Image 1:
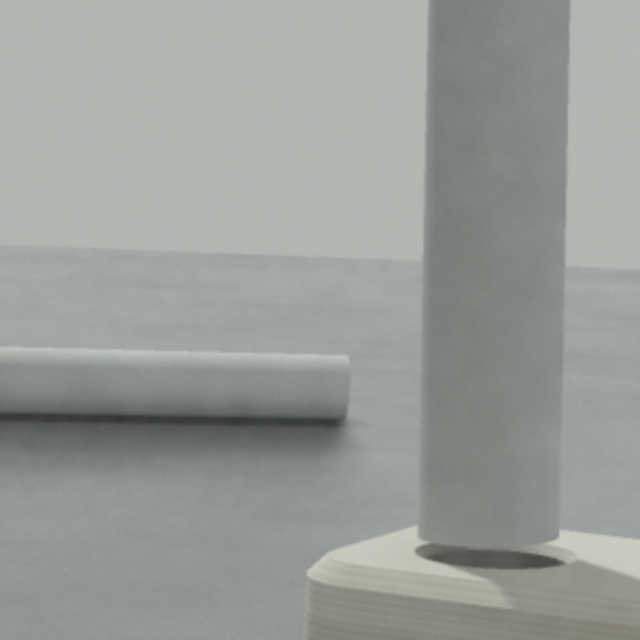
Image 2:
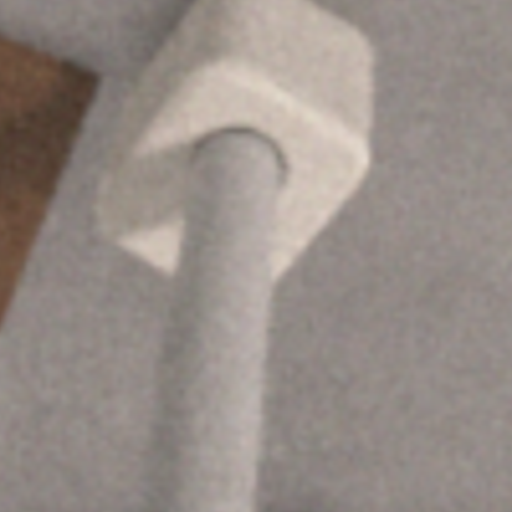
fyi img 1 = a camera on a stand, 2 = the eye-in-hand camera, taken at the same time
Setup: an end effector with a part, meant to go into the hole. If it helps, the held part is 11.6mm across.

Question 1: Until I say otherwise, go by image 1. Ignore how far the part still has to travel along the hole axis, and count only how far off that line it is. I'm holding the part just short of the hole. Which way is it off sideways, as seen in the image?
Left.
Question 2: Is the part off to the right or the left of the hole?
It's off to the left.
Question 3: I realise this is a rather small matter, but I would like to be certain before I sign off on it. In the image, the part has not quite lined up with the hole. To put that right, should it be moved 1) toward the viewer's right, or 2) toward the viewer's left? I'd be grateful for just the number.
1
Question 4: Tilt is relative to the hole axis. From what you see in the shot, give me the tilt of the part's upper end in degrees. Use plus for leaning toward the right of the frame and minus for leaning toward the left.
-2°
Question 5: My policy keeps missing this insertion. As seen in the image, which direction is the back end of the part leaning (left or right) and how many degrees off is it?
Left, 2 degrees
